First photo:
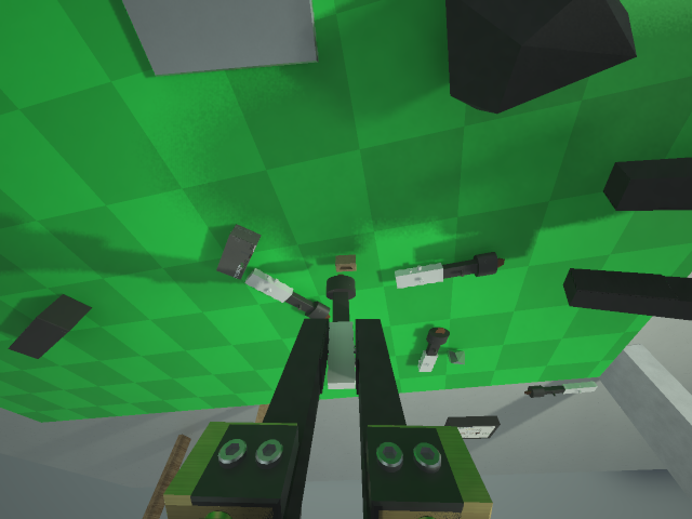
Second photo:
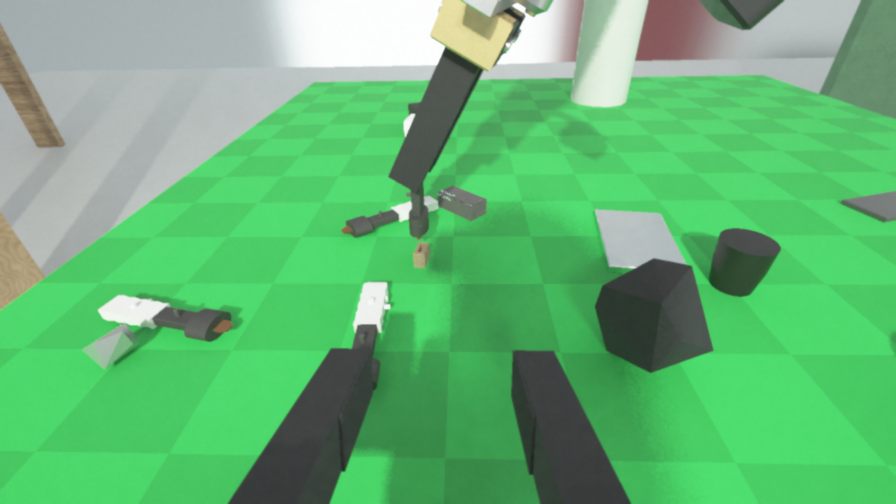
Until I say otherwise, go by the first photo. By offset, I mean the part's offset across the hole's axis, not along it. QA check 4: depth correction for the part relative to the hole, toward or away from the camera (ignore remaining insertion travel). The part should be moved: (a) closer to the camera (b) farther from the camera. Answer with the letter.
a
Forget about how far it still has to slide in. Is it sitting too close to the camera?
No
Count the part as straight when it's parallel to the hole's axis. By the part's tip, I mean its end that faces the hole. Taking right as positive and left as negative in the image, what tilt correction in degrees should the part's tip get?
2°
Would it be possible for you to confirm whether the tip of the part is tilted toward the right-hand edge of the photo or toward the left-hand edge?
It is tilted toward the left-hand edge.
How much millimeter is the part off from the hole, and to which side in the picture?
3.4 mm to the left
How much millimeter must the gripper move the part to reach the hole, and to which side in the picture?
3.4 mm to the right
